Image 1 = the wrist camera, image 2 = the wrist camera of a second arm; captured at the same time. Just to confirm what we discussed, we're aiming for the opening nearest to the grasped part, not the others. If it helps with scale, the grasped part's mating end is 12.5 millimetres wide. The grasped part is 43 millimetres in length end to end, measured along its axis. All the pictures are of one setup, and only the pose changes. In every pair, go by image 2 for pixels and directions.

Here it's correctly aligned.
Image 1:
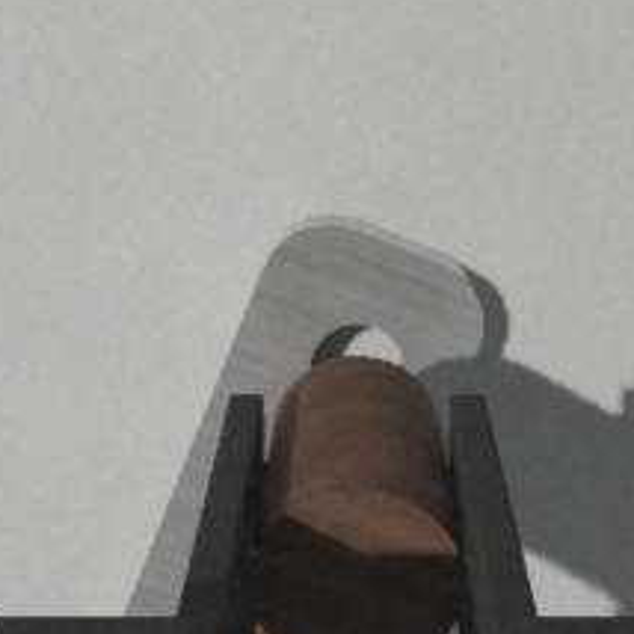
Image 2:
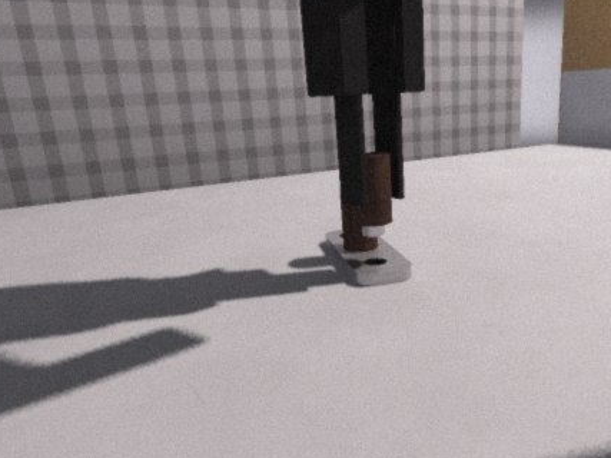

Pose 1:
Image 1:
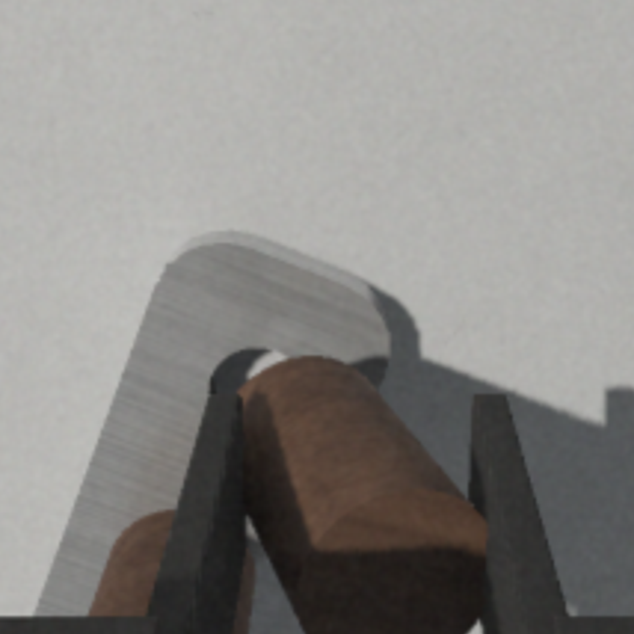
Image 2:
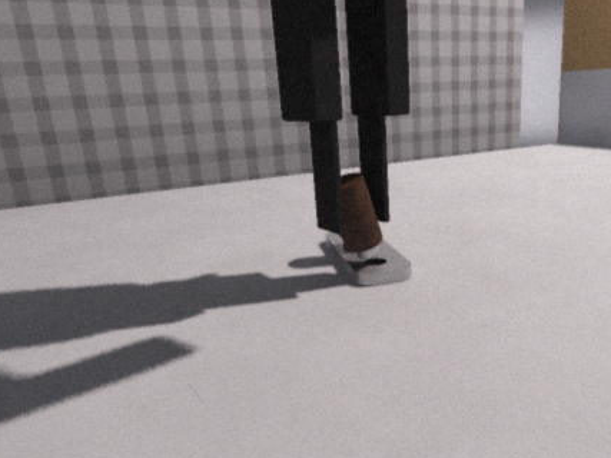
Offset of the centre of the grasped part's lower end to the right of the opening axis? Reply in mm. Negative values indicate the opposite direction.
-4
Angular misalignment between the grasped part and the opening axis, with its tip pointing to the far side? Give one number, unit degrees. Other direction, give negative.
10.4
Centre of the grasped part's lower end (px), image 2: (368, 252)
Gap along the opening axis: 6 mm

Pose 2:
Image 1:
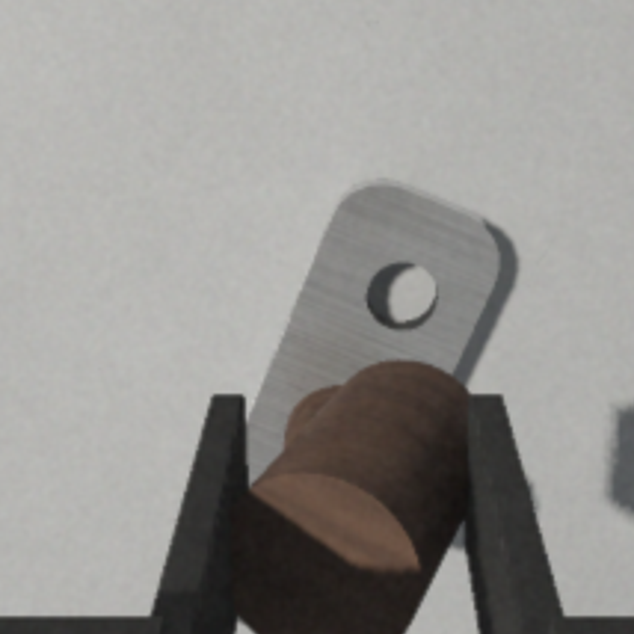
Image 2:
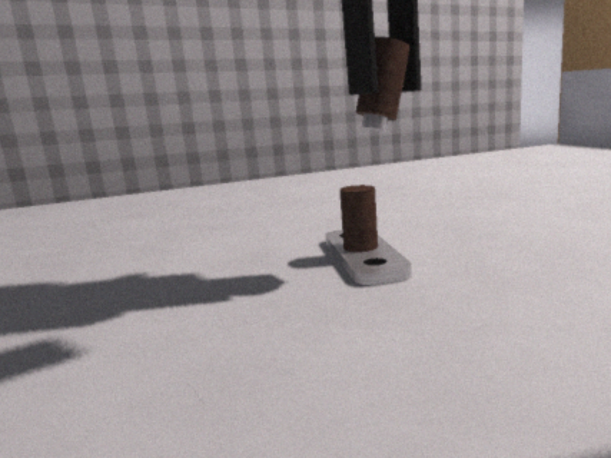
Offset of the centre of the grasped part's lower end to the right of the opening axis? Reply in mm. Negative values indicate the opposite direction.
3
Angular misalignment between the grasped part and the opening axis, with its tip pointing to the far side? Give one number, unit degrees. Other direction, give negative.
-9.7
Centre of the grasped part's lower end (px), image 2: (373, 129)
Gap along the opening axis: 71 mm
